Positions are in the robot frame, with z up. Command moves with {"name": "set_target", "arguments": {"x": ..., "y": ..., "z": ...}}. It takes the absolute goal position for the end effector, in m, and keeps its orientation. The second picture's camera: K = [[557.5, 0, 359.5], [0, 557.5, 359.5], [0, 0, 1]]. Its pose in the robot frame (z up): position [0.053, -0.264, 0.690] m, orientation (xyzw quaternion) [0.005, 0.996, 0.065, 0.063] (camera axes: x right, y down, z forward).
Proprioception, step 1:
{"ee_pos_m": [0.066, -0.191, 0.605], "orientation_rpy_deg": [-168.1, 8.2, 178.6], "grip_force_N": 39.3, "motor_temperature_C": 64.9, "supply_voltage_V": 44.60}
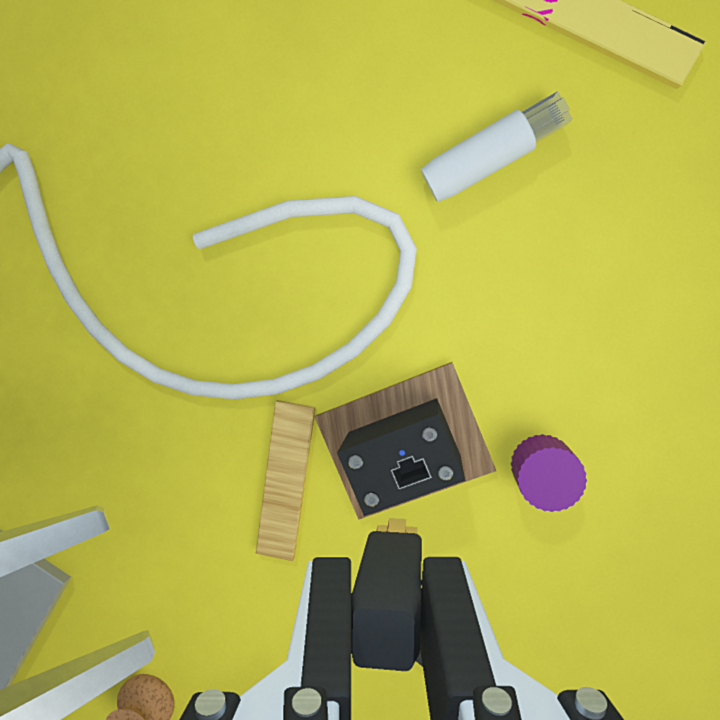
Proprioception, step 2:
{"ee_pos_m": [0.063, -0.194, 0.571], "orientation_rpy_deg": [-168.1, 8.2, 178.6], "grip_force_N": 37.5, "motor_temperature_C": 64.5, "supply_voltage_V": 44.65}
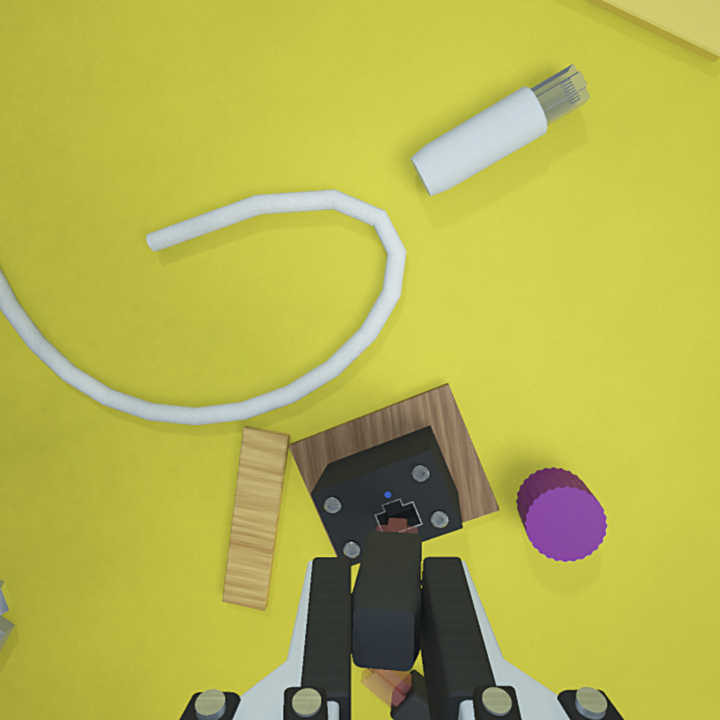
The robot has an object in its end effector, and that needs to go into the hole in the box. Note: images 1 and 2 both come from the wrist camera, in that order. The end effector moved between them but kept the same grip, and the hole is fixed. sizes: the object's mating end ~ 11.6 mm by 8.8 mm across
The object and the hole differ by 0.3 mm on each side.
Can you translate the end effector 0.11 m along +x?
{"name": "set_target", "arguments": {"x": 0.173, "y": -0.194, "z": 0.571}}
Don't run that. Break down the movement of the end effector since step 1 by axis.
[-0.003, -0.003, -0.034]
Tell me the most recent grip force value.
37.5 N
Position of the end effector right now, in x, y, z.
[0.063, -0.194, 0.571]
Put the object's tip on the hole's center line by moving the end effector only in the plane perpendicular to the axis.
{"name": "set_target", "arguments": {"x": 0.063, "y": -0.195, "z": 0.571}}
